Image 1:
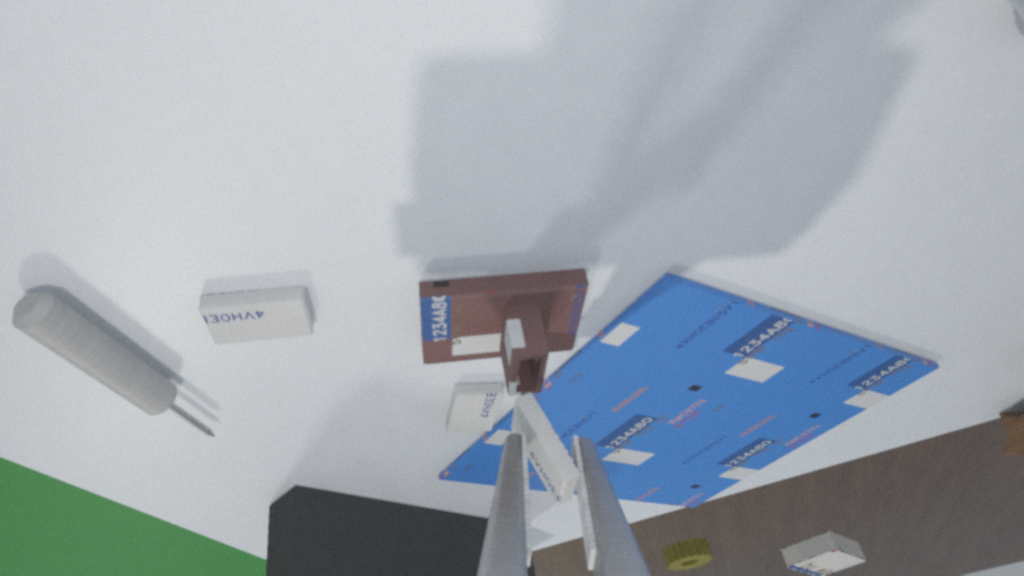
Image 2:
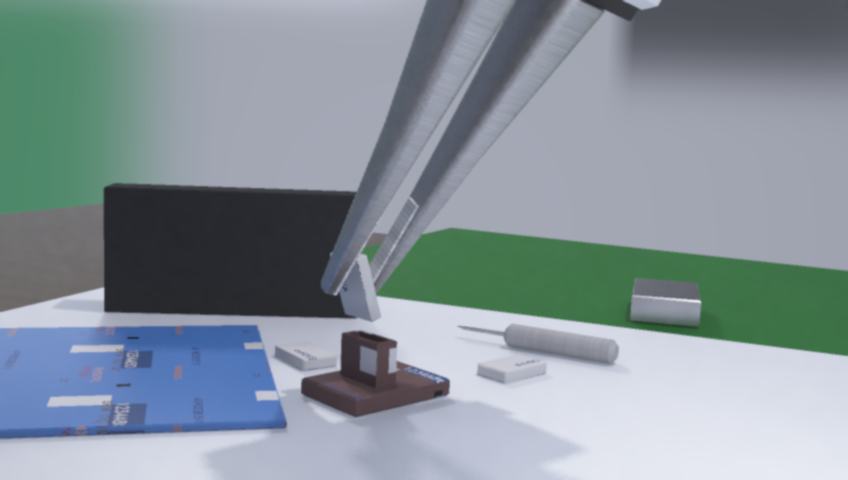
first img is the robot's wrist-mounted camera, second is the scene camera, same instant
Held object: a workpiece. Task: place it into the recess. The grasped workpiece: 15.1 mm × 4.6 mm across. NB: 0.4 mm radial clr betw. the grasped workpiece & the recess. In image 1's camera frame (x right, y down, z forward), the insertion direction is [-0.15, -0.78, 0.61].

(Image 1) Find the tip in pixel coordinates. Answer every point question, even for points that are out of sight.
(519, 408)
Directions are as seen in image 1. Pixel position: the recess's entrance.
(528, 376)
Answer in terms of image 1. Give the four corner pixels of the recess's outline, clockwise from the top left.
(520, 360), (541, 358), (535, 390), (515, 392)
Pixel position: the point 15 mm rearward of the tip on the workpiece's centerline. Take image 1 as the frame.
(549, 457)
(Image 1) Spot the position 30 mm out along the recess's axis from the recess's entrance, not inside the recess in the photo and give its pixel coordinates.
(550, 488)
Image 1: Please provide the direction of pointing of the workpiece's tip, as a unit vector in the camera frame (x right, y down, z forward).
[-0.47, -0.70, 0.53]
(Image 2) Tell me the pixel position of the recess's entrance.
(369, 336)
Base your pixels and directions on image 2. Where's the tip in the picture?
(363, 316)
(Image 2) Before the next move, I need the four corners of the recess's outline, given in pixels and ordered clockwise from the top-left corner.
(348, 332), (360, 330), (389, 340), (377, 342)
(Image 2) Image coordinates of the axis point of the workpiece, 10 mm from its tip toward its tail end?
(357, 291)
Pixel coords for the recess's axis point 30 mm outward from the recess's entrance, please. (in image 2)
(372, 250)
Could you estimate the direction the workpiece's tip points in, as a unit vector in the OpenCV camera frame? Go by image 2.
[0.20, 0.91, 0.36]
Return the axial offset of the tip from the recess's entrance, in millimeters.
5.5
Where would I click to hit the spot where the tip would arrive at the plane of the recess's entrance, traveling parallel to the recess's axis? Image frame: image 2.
(362, 331)
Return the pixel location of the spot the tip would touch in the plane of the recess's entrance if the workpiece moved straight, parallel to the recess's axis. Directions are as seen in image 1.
(516, 390)
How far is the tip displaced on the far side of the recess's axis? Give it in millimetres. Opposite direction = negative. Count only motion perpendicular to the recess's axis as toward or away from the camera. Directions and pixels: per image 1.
6.0
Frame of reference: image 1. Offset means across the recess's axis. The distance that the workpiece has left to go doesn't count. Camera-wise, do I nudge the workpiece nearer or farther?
nearer
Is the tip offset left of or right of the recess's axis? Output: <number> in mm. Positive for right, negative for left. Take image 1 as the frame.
-3.7
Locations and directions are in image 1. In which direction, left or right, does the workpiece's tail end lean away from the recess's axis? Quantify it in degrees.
19 deg right
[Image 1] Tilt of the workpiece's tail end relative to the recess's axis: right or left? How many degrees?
19 deg right
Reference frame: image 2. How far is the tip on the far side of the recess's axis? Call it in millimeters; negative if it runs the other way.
6.7
